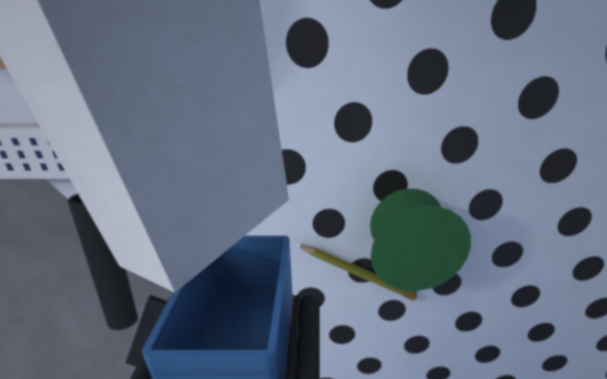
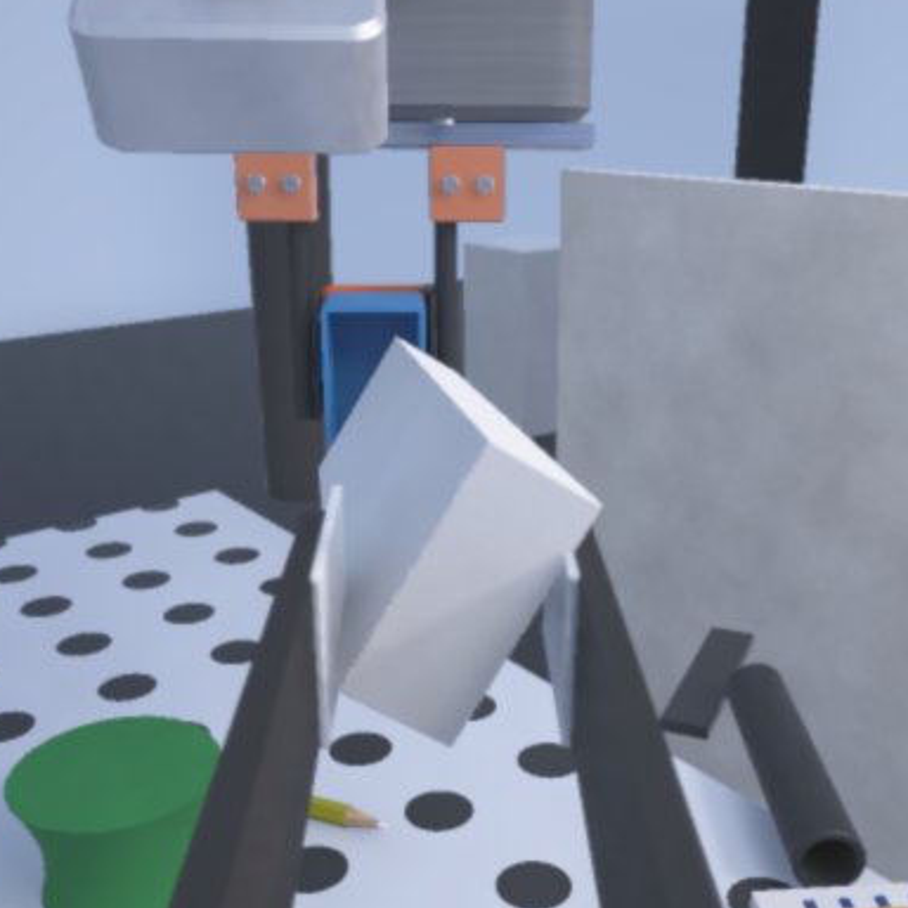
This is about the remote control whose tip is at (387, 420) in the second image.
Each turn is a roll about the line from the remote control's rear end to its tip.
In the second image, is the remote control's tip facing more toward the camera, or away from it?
Away
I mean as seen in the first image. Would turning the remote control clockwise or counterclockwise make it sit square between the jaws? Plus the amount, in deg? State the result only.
Counterclockwise, 31°
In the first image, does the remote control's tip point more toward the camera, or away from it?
Away
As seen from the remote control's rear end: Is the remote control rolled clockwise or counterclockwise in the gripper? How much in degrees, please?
Clockwise, 31°
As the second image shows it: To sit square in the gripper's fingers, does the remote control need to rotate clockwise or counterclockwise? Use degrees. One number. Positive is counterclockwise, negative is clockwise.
31
